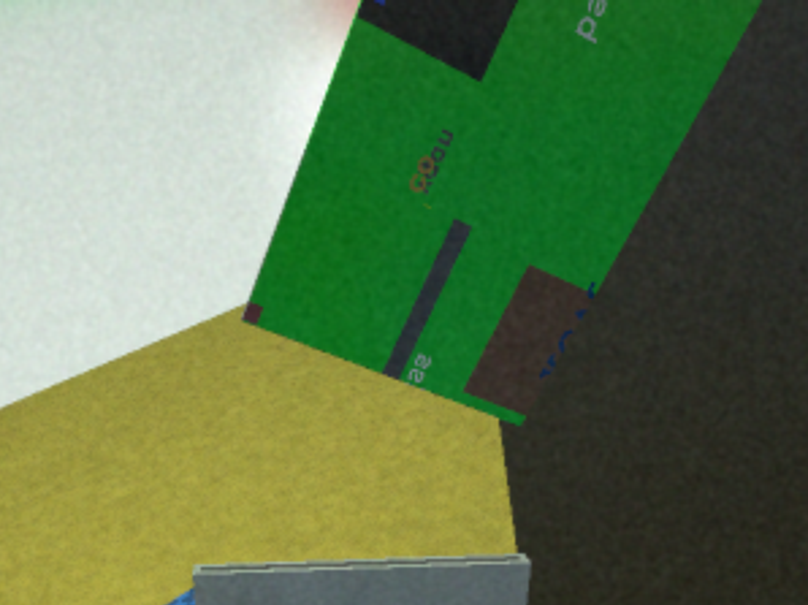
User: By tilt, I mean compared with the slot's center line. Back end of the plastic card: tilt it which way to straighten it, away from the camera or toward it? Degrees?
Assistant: Away from the camera, 4°
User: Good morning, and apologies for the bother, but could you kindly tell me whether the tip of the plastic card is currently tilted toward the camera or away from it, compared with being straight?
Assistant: Away
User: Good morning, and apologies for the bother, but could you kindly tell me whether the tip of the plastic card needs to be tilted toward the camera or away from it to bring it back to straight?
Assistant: Toward
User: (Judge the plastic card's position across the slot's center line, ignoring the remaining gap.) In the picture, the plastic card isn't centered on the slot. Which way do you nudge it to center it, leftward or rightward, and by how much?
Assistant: Leftward, 4 mm
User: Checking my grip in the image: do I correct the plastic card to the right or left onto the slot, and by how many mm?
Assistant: Left, 4 mm
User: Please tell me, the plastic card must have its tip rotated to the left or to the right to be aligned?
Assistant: To the right.
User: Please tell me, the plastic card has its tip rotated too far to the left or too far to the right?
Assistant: Too far to the left.
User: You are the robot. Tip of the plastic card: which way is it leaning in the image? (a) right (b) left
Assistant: b
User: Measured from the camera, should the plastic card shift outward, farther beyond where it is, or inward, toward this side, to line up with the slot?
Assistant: Inward
